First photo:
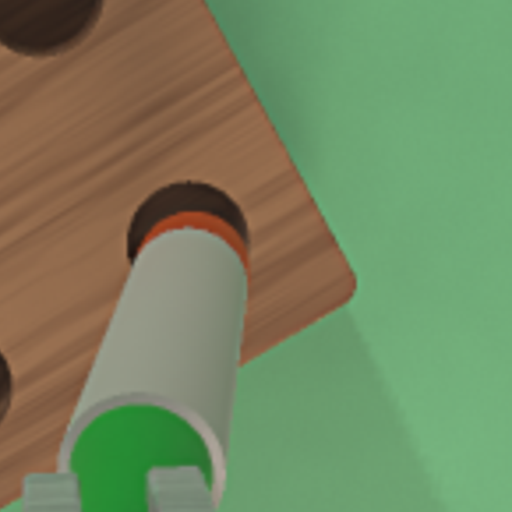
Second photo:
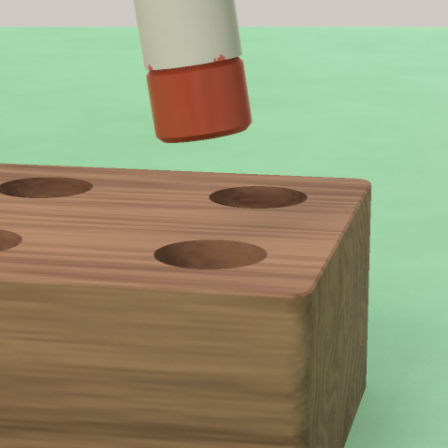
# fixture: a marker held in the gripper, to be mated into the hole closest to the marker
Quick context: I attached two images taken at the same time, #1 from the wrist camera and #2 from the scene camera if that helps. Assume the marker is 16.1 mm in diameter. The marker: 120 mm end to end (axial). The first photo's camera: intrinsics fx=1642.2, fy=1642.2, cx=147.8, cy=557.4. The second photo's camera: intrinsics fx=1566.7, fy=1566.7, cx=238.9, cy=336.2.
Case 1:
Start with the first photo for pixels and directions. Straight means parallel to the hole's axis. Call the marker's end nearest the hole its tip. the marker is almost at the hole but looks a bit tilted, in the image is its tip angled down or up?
its tip is angled up.
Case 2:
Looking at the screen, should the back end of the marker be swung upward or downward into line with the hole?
upward
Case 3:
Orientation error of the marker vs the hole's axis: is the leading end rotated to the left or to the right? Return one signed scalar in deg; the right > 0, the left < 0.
+9
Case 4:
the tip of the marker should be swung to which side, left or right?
left
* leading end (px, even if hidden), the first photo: (193, 266)
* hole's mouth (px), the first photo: (188, 243)
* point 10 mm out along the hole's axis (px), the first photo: (194, 255)
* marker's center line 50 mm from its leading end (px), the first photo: (167, 367)
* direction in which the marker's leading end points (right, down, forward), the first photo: [0.08, -0.39, 0.92]
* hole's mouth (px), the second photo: (210, 254)
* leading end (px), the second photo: (204, 134)
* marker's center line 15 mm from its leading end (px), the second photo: (190, 43)
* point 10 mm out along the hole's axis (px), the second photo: (210, 195)
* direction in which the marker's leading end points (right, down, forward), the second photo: [0.15, 0.96, 0.24]
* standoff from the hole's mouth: 20.1 mm
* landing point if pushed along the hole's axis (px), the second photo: (205, 252)
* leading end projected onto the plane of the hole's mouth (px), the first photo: (180, 242)
